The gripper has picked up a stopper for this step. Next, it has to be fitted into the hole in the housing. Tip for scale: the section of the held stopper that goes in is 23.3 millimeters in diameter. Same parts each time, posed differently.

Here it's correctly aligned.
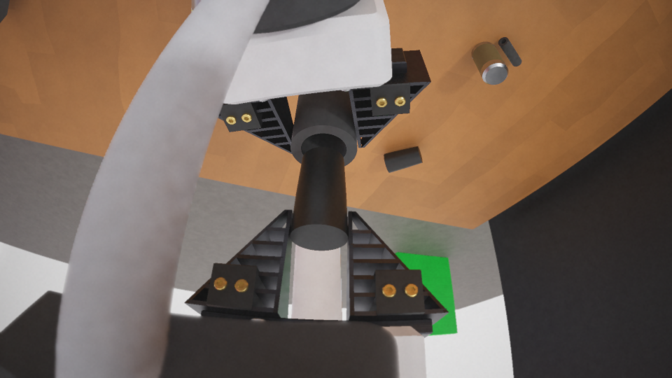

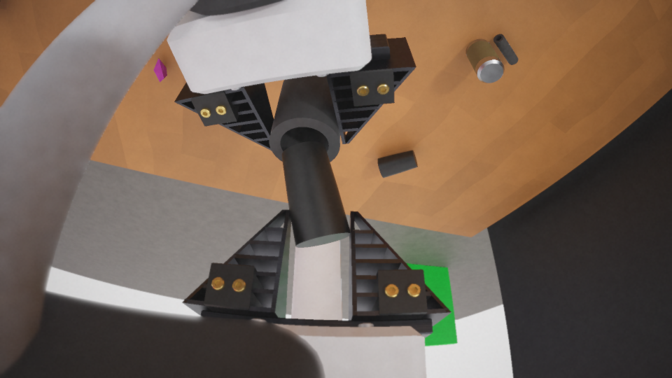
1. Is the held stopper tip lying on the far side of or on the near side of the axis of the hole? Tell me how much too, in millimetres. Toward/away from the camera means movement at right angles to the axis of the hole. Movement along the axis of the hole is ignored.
0.0 mm
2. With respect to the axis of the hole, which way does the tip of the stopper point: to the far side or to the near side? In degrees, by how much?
18° to the near side
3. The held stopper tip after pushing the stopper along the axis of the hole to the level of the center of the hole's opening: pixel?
(304, 145)
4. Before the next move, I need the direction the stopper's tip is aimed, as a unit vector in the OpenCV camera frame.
[-0.23, -0.93, 0.29]

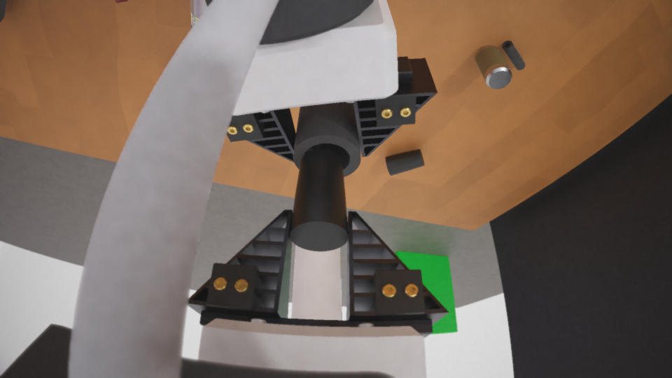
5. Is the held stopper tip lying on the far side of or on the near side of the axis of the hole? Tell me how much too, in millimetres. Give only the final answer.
1.0 mm to the far side
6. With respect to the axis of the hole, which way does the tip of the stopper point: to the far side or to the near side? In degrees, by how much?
4° to the far side
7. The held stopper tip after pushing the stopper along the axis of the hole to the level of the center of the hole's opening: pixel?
(321, 160)
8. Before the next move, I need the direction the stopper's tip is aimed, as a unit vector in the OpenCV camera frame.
[0.00, -0.77, 0.64]

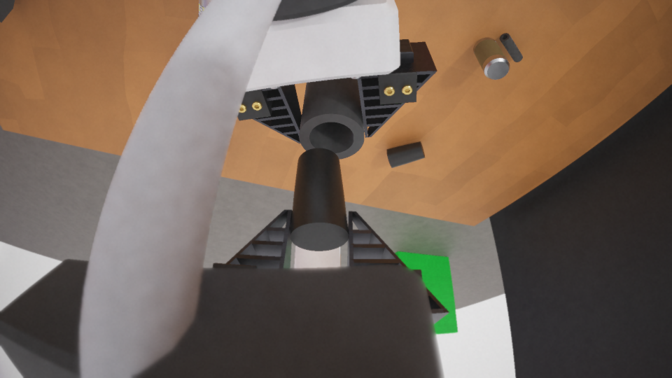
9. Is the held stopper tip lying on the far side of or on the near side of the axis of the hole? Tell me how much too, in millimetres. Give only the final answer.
2.9 mm to the far side
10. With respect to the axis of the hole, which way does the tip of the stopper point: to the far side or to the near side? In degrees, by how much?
2° to the far side
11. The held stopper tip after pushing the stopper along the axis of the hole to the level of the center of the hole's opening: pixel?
(320, 141)
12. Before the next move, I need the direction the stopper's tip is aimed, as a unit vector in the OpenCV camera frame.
[-0.04, -0.79, 0.61]

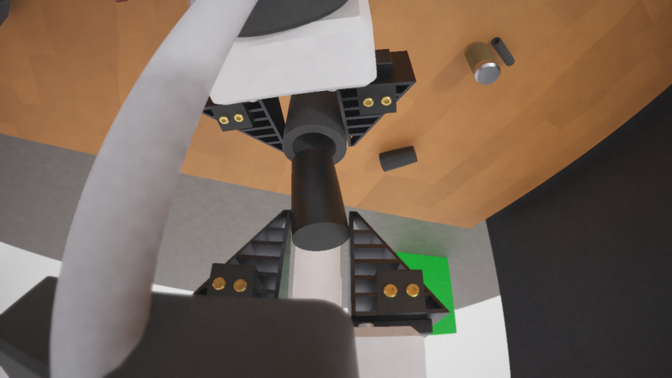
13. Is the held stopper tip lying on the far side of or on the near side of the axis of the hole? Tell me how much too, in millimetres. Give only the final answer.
2.1 mm to the near side
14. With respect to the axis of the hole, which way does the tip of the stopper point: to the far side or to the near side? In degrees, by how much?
3° to the far side
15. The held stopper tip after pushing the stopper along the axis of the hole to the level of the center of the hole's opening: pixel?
(313, 145)
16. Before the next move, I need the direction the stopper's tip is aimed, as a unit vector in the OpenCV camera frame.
[-0.13, -0.79, 0.60]

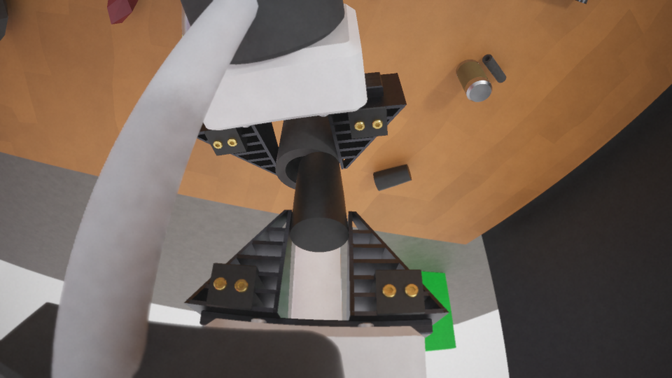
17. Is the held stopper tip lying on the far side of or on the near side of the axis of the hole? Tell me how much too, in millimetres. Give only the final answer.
7.7 mm to the near side
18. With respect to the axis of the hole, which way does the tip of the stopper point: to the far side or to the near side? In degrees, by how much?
6° to the far side
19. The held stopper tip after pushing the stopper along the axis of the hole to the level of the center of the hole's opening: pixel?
(319, 162)
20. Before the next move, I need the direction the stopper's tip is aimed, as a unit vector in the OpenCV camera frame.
[-0.04, -0.71, 0.70]

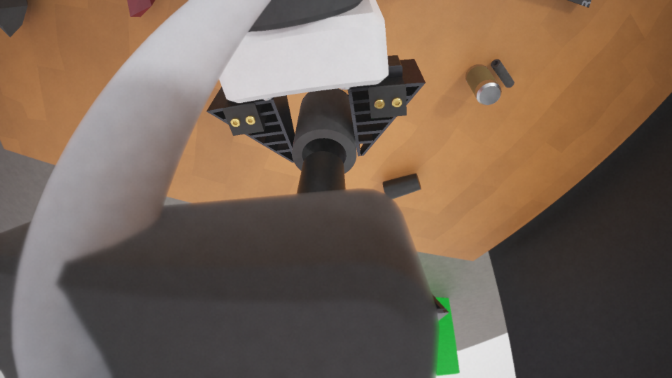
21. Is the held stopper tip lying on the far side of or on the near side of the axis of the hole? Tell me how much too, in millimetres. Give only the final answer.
0.0 mm
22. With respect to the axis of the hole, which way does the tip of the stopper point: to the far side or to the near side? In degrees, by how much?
0°
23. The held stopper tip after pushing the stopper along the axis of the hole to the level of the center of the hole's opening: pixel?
(324, 155)
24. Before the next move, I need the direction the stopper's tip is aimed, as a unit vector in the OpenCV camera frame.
[0.02, -0.72, 0.69]

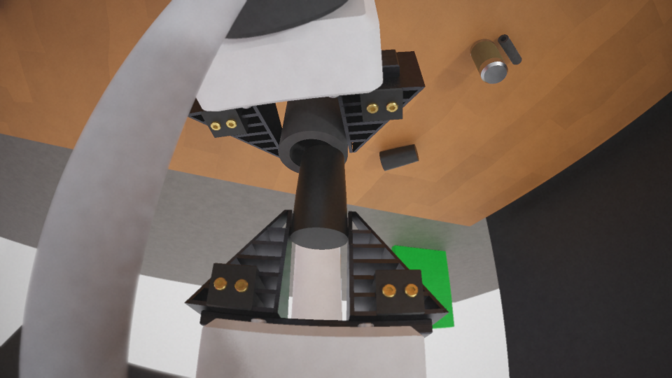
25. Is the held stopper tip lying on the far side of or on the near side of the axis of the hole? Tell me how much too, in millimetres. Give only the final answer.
0.5 mm to the far side
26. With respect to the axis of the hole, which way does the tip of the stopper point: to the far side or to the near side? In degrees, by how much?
3° to the near side
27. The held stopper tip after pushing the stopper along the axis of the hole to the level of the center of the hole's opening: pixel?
(323, 156)
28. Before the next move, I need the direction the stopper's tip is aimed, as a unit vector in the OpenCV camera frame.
[0.02, -0.85, 0.52]
